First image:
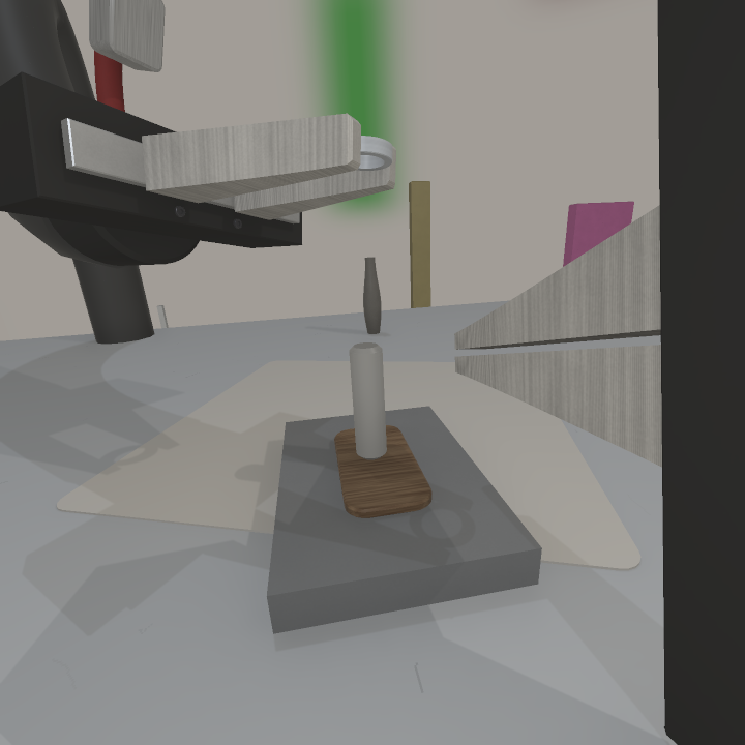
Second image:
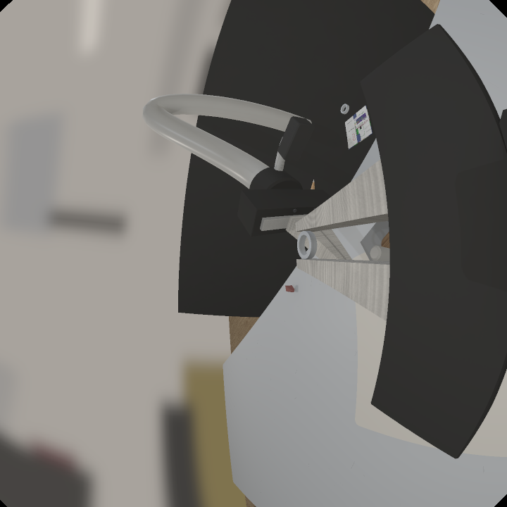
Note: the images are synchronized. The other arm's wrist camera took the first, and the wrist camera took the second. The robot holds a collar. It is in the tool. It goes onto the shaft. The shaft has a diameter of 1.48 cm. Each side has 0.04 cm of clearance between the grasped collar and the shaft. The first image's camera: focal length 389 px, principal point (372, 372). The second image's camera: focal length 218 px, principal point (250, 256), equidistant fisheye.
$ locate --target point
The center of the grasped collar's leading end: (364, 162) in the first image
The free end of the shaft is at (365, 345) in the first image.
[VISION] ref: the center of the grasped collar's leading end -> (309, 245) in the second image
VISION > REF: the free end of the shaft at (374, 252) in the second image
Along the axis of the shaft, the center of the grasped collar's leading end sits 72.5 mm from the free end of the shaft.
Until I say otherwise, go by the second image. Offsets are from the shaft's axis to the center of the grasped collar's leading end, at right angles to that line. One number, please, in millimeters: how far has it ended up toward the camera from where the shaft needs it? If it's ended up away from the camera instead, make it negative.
-2.3 mm
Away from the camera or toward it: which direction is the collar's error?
Away from the camera.
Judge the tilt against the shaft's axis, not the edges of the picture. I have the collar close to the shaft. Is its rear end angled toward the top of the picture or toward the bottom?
Bottom
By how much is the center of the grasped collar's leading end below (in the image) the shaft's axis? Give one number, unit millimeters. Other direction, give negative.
2.9
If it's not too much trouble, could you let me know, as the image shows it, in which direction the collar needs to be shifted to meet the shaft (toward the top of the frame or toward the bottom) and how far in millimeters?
Toward the top of the frame, 2.9 mm
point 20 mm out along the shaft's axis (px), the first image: (362, 299)
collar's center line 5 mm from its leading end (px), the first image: (364, 148)
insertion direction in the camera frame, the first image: [0.05, 0.95, 0.31]
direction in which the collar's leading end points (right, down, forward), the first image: [-0.02, 0.98, 0.19]
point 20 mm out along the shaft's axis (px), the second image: (359, 250)
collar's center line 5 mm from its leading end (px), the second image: (304, 245)
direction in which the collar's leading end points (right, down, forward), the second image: [0.96, -0.03, 0.28]
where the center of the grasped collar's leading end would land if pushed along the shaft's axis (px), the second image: (371, 255)
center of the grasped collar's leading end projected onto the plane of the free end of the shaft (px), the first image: (373, 344)
